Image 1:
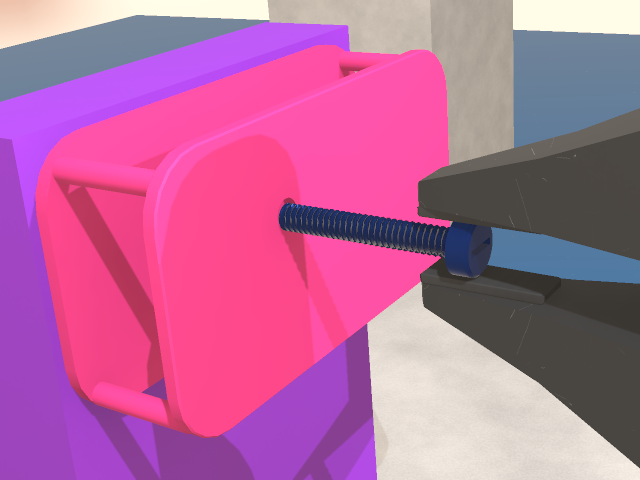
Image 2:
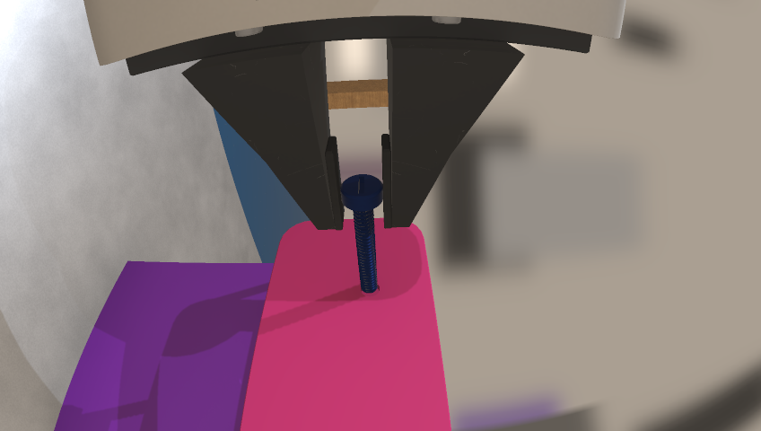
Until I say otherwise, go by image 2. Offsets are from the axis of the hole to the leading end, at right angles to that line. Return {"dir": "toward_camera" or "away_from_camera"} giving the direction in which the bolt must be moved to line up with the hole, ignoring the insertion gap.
{"dir": "toward_camera"}

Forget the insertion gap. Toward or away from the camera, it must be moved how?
Toward the camera
